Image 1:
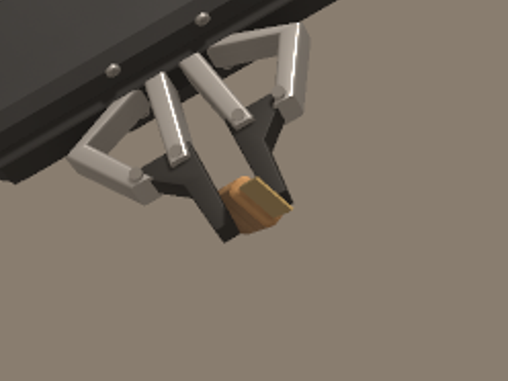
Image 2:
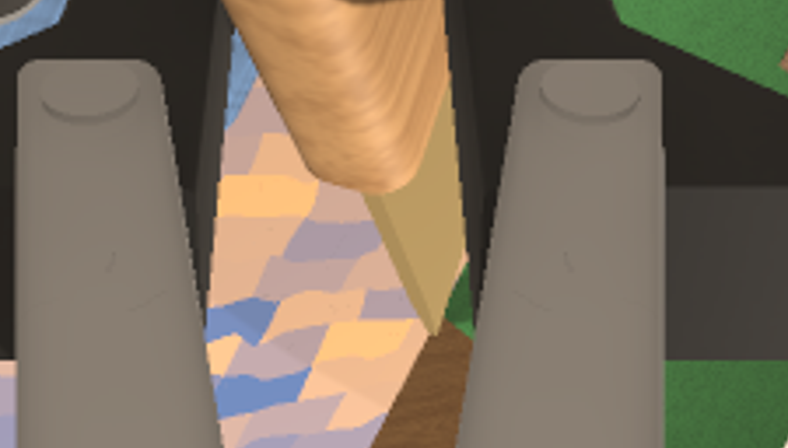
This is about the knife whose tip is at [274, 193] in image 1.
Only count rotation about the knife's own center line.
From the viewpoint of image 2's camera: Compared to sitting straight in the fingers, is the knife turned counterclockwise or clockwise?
clockwise
